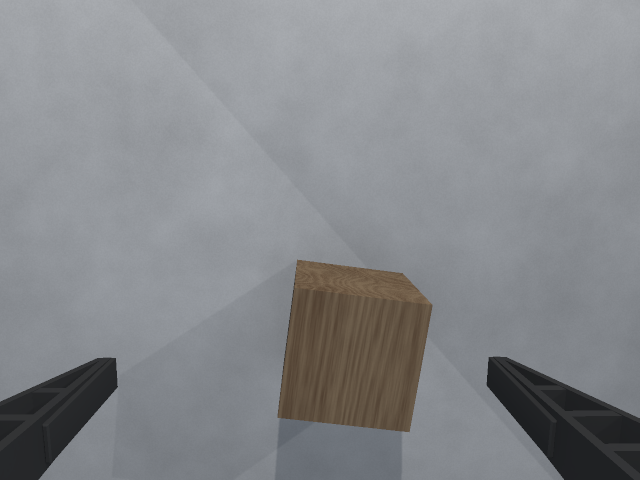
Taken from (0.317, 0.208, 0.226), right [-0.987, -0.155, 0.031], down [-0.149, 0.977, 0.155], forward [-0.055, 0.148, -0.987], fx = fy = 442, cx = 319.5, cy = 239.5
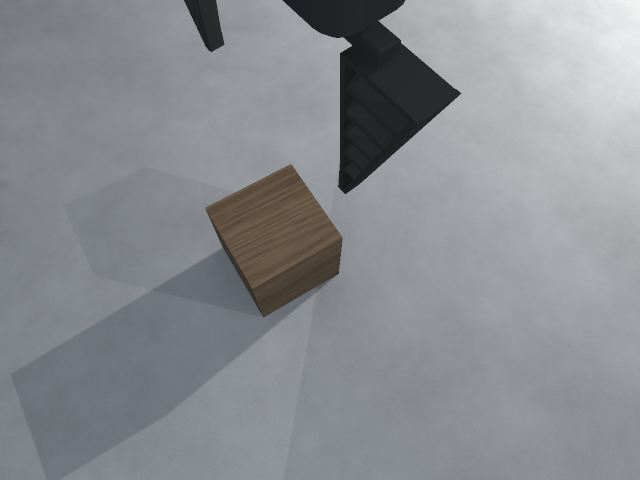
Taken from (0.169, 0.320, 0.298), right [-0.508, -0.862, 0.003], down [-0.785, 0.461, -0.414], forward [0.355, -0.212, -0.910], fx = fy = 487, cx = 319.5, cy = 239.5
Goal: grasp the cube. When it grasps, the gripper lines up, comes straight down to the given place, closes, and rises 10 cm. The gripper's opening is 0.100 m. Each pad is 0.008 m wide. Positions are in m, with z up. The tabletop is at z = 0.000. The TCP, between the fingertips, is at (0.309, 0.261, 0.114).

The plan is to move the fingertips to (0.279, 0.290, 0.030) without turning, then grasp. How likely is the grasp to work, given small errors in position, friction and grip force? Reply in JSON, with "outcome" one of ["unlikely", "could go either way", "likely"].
{"outcome": "likely"}

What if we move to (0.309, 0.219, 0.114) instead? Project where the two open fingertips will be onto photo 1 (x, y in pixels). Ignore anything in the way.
(131, 217) and (521, 220)

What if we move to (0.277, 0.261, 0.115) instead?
(236, 390) and (601, 388)

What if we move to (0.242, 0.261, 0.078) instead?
(350, 351) and (625, 351)

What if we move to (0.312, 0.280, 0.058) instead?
(164, 353) and (414, 352)

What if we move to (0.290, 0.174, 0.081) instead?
(245, 75) and (558, 81)

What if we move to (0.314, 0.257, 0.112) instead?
(104, 353) and (472, 352)

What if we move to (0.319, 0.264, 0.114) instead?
(77, 379) and (448, 377)
